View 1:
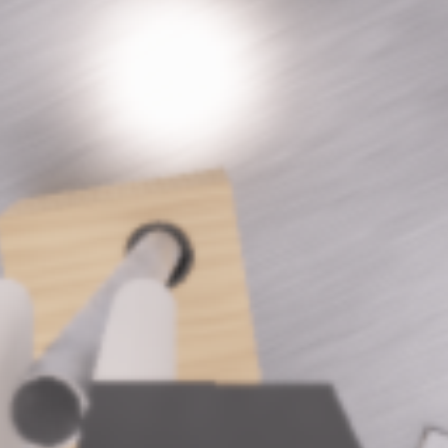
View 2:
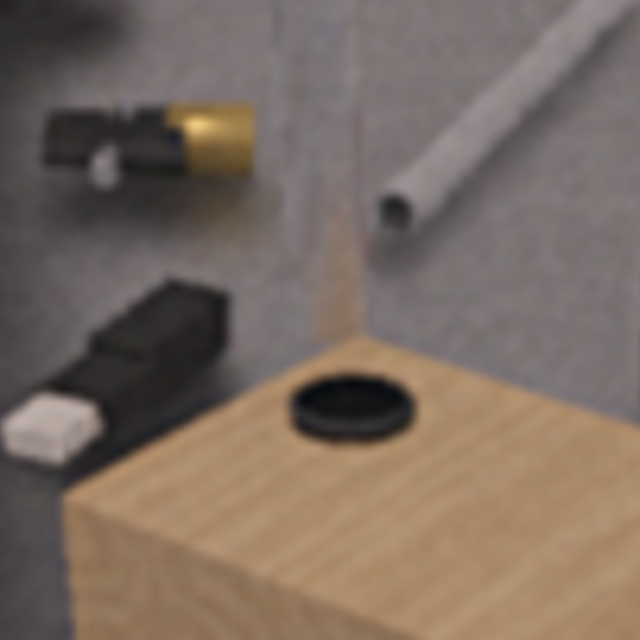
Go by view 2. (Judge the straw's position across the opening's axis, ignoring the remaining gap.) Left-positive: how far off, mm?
1 mm
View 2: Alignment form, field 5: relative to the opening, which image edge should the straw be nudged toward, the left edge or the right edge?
Right edge
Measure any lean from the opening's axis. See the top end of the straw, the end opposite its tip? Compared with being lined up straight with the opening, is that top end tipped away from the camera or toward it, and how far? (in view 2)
Toward the camera, 2.3 degrees.
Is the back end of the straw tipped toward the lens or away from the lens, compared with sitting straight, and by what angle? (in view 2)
Toward the lens, 2.3°
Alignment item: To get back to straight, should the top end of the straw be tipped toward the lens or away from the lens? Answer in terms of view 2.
The top end should be tipped 2.3° away from the lens.
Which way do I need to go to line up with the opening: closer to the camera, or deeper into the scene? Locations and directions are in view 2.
Closer to the camera.
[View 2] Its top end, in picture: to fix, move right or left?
right
